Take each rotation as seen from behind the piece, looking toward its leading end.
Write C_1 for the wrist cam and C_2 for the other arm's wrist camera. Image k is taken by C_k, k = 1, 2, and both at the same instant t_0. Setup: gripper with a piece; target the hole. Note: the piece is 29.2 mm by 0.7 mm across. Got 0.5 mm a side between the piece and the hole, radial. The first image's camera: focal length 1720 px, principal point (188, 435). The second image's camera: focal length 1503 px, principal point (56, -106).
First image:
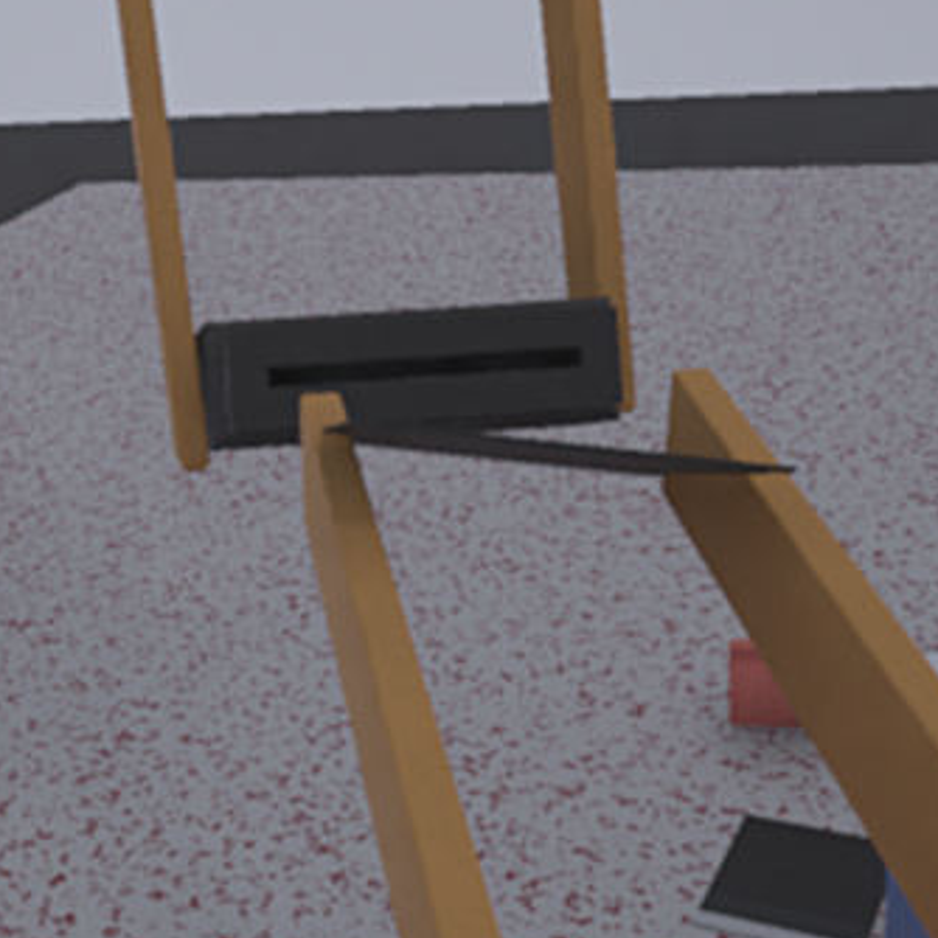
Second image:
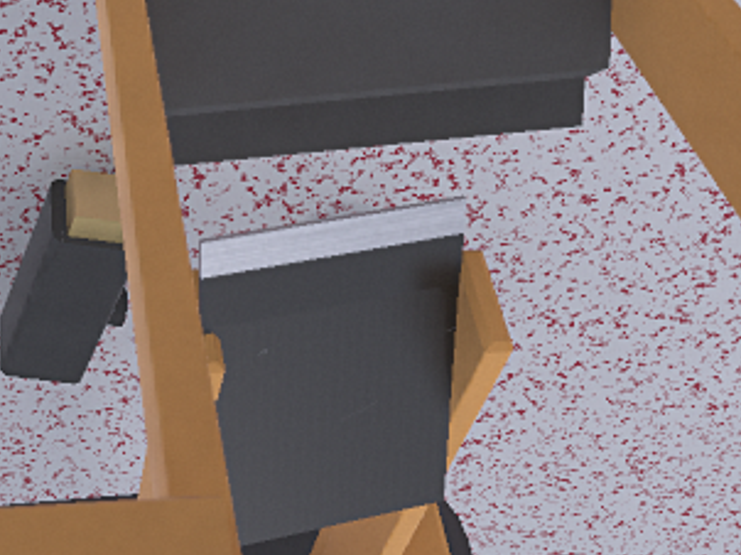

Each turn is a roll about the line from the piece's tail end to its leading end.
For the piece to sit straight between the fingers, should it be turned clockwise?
No
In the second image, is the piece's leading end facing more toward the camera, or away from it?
Toward
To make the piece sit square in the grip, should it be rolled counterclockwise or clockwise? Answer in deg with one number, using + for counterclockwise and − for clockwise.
10
